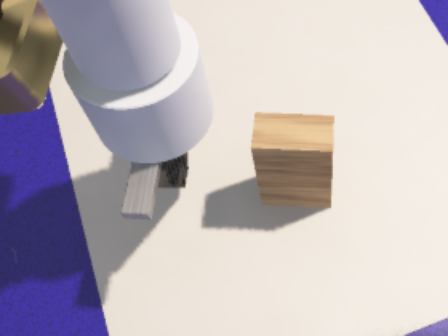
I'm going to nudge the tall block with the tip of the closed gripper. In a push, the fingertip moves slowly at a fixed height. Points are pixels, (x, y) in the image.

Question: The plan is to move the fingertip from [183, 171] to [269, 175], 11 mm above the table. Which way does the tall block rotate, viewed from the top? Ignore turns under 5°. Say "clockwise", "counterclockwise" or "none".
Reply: none
